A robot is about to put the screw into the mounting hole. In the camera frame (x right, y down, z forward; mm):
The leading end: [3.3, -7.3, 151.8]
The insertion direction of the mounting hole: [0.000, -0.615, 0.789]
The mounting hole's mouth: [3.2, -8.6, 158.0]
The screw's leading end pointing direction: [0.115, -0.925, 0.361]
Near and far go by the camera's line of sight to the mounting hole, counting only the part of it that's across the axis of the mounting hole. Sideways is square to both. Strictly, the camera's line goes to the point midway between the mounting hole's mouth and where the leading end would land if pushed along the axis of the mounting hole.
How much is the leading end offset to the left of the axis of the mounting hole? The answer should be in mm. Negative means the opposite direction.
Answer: 0

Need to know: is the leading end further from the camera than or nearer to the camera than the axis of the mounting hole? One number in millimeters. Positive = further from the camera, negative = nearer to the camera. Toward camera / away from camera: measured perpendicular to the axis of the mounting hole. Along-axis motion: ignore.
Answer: -3

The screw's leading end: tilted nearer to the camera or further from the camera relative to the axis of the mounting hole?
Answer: nearer

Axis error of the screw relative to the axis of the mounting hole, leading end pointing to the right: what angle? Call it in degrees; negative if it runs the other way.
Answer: 8
